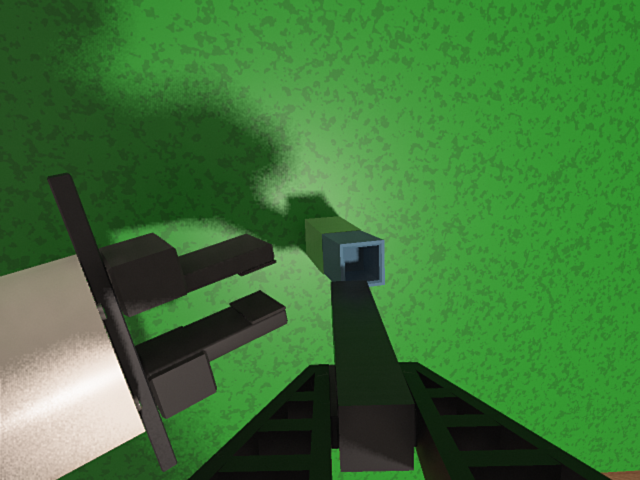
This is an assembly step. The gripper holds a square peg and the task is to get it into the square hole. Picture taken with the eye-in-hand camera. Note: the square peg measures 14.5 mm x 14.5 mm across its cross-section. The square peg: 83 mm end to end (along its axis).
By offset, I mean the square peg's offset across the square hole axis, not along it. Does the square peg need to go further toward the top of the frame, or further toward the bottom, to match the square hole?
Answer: Further toward the top
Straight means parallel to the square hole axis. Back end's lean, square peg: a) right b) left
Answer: b
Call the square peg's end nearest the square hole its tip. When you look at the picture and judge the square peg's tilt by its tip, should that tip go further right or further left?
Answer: The tip should go further left.
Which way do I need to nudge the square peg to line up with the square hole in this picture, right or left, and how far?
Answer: Right, 6.6 mm
